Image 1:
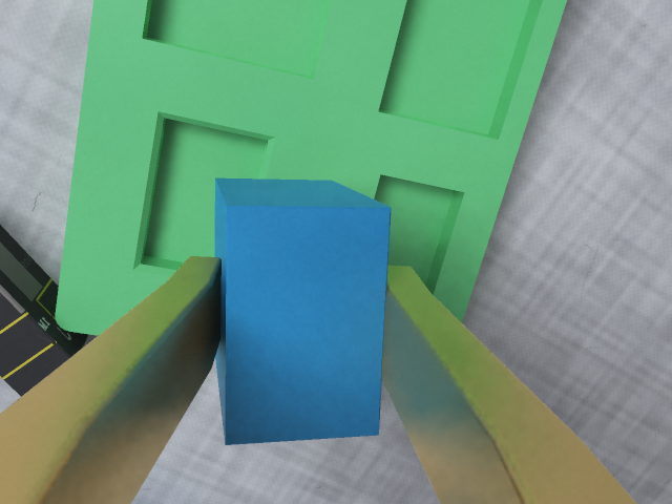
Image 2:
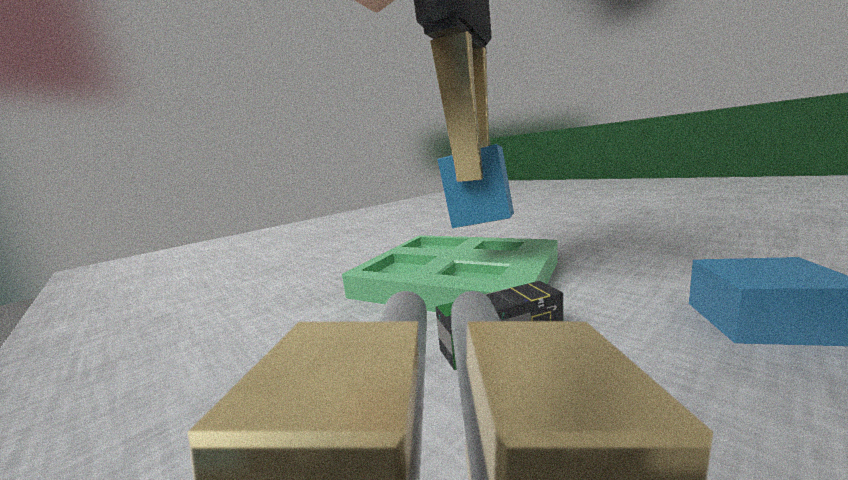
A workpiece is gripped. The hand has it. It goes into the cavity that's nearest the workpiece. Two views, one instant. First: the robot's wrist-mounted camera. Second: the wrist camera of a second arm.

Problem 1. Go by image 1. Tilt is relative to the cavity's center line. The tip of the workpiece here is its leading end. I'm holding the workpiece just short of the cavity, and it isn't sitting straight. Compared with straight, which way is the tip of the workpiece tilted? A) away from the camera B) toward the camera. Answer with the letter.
A
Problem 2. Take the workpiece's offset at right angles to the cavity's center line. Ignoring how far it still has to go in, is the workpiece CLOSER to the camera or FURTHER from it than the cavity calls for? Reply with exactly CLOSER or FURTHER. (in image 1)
FURTHER
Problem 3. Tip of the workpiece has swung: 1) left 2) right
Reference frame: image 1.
1
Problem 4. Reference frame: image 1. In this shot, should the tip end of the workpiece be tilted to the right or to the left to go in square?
It should be tilted to the right.
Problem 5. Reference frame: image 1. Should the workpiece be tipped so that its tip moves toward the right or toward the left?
Its tip should move toward the right.
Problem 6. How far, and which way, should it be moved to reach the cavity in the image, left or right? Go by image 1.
23.3 mm left
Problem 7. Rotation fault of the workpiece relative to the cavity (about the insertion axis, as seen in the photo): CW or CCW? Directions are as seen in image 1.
CCW
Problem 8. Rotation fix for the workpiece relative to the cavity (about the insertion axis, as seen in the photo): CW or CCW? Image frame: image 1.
CW
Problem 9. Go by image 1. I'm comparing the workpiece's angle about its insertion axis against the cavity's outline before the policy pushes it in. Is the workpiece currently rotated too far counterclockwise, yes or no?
Yes.
